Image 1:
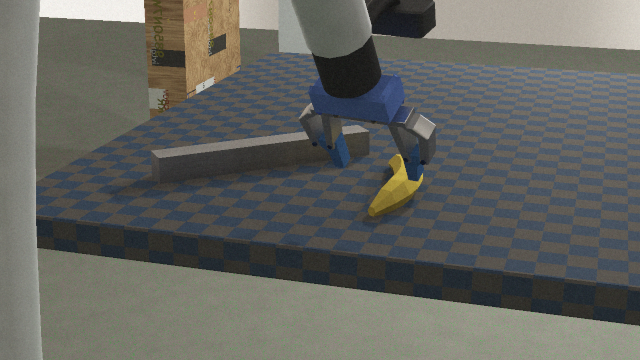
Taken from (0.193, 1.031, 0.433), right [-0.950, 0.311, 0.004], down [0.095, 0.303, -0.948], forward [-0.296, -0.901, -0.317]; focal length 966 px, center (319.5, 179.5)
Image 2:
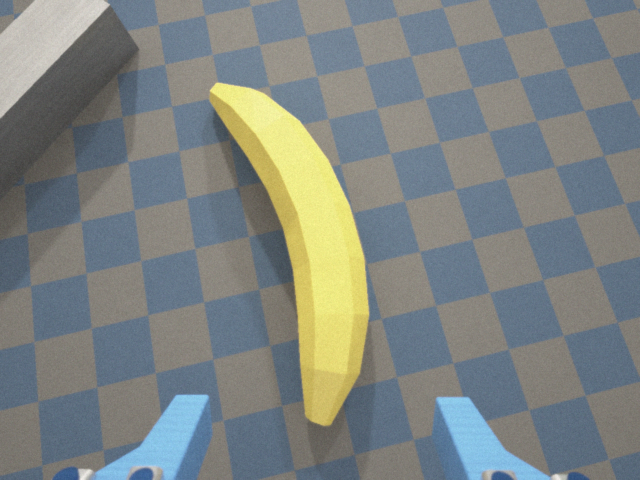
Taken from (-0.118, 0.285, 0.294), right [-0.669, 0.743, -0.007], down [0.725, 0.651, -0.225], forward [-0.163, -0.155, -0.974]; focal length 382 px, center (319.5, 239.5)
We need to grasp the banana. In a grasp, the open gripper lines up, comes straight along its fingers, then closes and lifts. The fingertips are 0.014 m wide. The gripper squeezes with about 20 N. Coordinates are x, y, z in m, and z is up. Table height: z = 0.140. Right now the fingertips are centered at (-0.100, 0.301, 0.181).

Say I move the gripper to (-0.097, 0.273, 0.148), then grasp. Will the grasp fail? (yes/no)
yes

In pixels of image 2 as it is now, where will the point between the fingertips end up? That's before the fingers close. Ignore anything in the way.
(259, 348)

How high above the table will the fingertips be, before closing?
0.008 m

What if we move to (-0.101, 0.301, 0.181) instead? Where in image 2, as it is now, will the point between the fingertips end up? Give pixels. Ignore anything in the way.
(325, 413)

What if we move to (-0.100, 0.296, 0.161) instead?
(311, 393)

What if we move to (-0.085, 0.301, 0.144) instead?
(293, 428)
